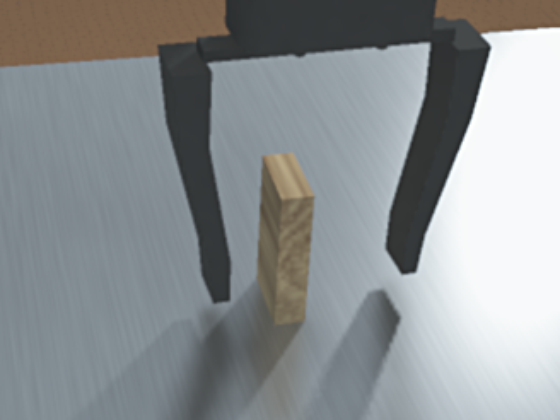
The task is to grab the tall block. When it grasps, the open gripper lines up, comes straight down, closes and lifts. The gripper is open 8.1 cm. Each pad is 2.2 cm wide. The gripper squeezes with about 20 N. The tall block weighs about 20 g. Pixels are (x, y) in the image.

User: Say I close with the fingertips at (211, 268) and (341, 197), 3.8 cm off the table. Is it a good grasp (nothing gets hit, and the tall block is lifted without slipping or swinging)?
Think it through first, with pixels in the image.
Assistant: Way in: clear.
The fingers overlap it by 2.9 cm from their tips.
Width at the pads: 2.7 cm
Once gripped, the pads press on it head-on.
Weight: about 20 g
Center of mass: (283, 239), 0.2 cm horizontally from the middle of where it's gripped
The pads can hold that.
Answer: Yes
